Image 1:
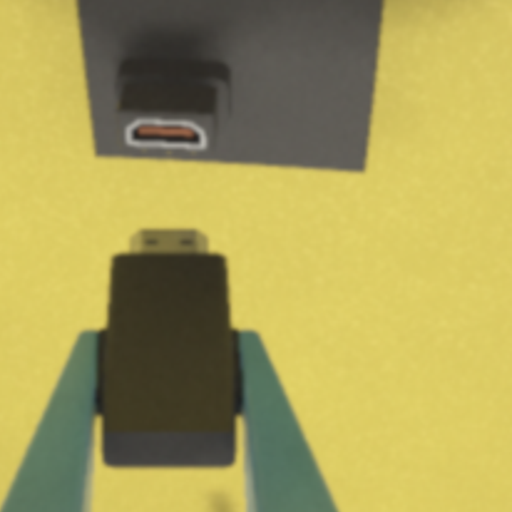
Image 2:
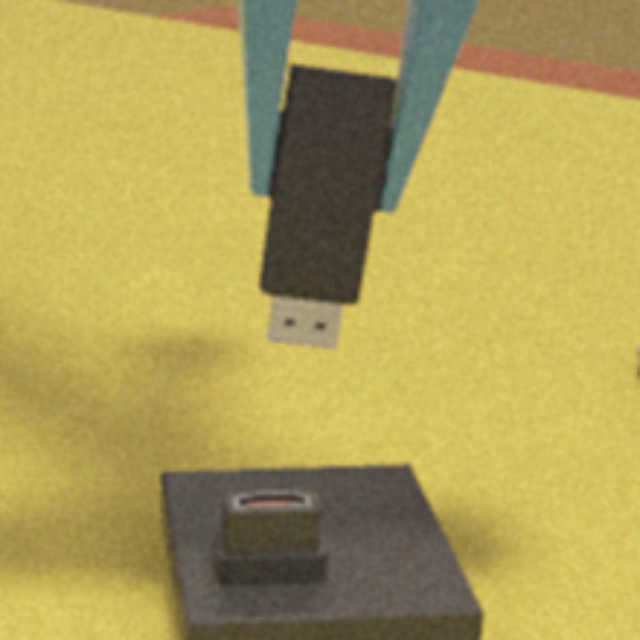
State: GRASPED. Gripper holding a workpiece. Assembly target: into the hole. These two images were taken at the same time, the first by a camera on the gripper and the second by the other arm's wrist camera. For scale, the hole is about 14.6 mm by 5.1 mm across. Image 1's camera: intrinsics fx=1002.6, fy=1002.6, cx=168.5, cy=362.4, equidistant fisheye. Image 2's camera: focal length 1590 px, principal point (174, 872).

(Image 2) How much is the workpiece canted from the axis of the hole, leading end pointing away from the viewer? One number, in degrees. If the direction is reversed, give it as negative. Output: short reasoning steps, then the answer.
If it were straight, the workpiece would be seen about 72° from end-on
It's seen about 80° from end-on
Its rear end leans 80 - 72 = 8° away from the viewer, so its leading end points toward the viewer
Answer: -8
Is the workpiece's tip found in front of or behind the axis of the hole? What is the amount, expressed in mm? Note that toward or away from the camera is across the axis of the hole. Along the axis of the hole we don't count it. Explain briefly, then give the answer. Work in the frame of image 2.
Image 2: leading end at (300, 343), hole at (271, 499)
Image 1: leading end at (169, 237), hole at (165, 133)
Let g be the gap along the axis, d the offset away from image 2's camera, and s the offset to the right in image 2
s ≈ 4.8 mm
In image 2 it looks 30.7 mm out along the axis: 0.92 g + 0.4 d = 30.7
In image 1 it looks 18.1 mm out along the axis: 0.64 g - 0.77 d - 0.05 s = 18.1
Solving: g = 32.1 mm, d = 2.9 mm
Answer: behind, 2.9 mm
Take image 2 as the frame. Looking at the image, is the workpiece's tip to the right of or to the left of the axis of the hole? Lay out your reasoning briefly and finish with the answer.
Leading end at (300, 343), hole at (271, 499)
Gap along the axis ≈ 32.2 mm
Pushed straight in, it lands at (294, 494)
Its miss has a component of 22.6 px to the right
Scale that way ≈ 4.7 px/mm
Offset = 22.6 / 4.7 = 4.8 mm
Answer: right
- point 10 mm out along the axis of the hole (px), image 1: (158, 165)
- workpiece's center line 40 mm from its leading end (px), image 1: (169, 401)
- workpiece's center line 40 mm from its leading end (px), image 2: (334, 126)
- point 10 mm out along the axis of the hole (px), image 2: (272, 454)
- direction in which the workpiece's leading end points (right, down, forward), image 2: [-0.12, 0.86, 0.49]
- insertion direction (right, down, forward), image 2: [0.01, 0.80, 0.60]
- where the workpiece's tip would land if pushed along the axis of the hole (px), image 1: (190, 126)
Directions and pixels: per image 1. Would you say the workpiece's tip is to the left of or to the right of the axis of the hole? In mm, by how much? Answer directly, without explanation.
right, 4.7 mm
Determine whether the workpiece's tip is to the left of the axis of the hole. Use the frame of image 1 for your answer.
no
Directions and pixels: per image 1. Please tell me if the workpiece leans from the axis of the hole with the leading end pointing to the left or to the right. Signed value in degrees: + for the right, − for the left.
-6
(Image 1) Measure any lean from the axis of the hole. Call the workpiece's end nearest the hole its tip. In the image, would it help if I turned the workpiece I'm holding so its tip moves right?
Yes
